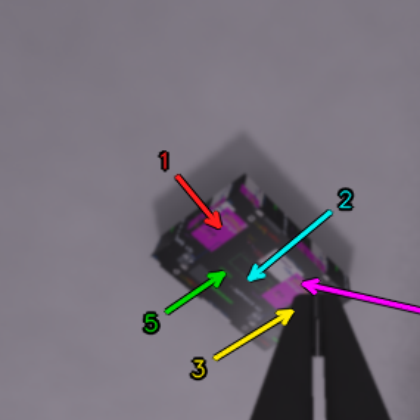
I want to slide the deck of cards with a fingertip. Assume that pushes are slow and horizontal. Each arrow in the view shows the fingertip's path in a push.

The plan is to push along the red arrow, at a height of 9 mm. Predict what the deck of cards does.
It slides along with almost no turn.
